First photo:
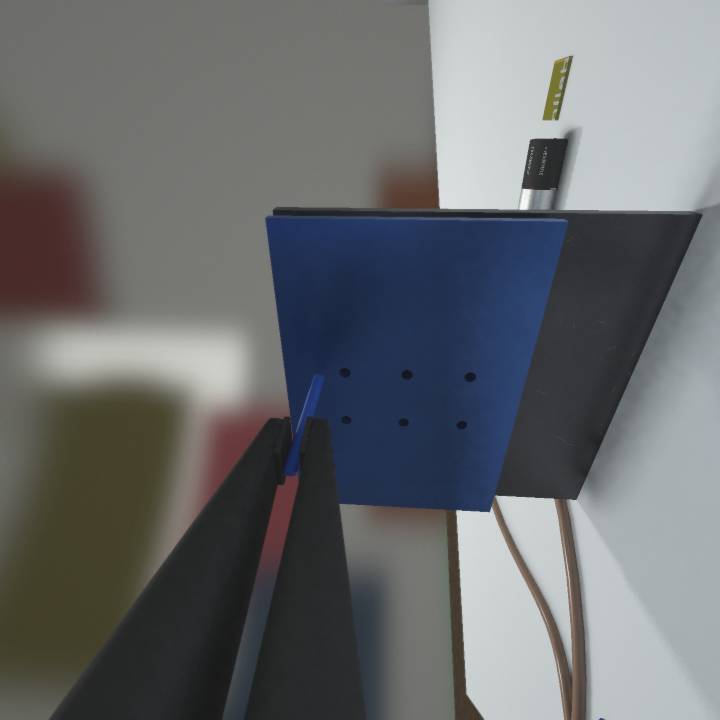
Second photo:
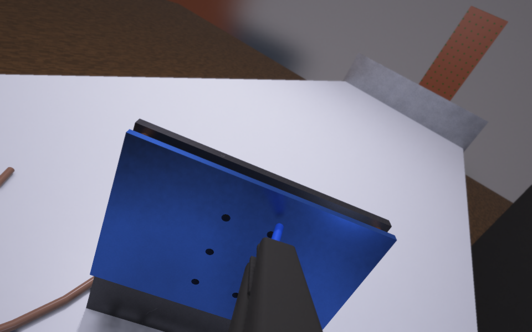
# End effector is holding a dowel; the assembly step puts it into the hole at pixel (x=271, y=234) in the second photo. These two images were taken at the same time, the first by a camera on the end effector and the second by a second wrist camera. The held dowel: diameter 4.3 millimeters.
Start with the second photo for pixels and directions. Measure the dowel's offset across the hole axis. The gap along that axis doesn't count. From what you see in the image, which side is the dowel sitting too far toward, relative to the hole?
The right

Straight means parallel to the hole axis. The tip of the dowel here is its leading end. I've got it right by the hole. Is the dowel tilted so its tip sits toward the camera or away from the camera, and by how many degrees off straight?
Tip away from the camera, 8.4°

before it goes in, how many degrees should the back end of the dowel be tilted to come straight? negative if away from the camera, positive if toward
-8.4°

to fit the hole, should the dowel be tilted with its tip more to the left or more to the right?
left

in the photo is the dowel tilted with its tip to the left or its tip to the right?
right

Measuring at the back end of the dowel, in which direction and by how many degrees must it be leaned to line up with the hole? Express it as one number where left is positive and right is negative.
-8.3°

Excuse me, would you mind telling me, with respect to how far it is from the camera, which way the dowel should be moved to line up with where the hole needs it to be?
Farther from the camera
